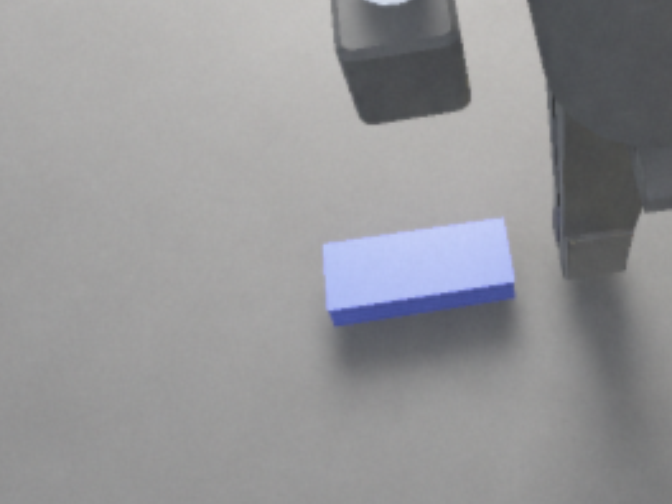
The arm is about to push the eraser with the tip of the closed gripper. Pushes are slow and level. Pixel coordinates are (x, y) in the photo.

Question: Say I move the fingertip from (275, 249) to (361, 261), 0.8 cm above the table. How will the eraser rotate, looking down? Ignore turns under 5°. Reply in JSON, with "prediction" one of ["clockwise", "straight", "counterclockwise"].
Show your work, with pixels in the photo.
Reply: In the photo, it goes mostly right.
The center of mass is at (419, 271).
The push's line passes through the center of mass.
Pushing right, through the center of mass, slides it with almost no turn.
Answer: {"prediction": "straight"}
